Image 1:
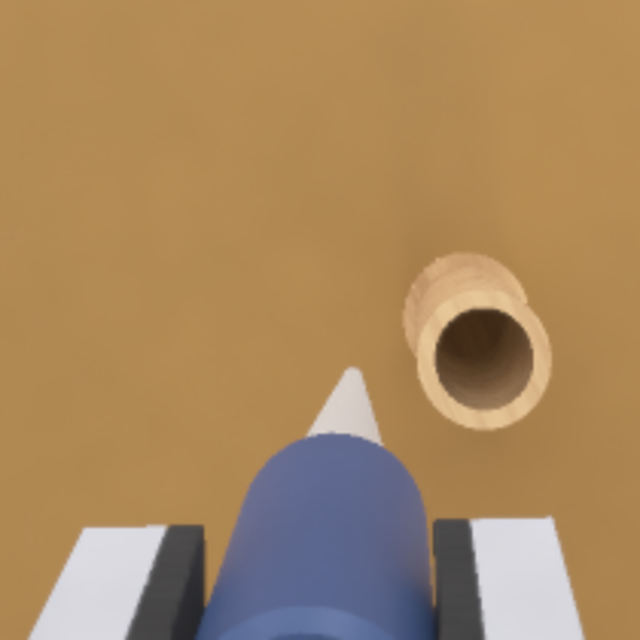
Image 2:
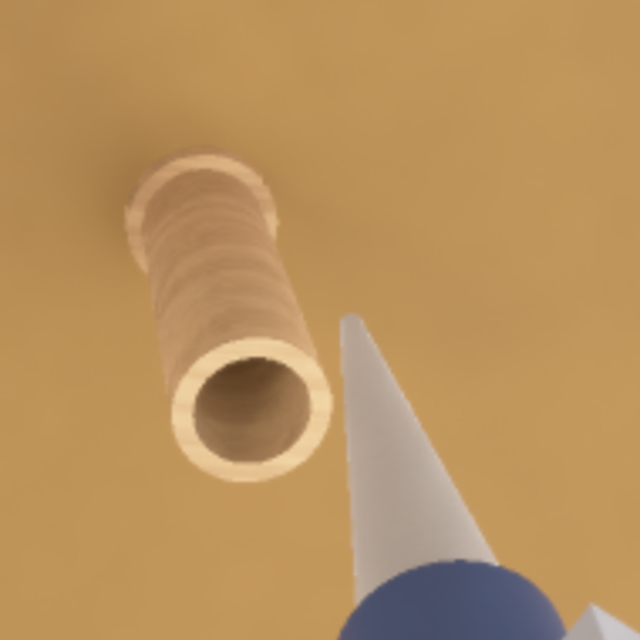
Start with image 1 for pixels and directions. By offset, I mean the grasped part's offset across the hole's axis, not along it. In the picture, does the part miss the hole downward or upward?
It misses downward in the picture.
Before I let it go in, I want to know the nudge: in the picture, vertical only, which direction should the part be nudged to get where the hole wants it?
Up
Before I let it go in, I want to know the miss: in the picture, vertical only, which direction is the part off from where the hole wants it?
Down
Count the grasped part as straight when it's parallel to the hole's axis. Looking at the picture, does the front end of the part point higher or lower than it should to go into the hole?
higher
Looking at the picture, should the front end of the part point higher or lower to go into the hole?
lower
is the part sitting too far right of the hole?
no
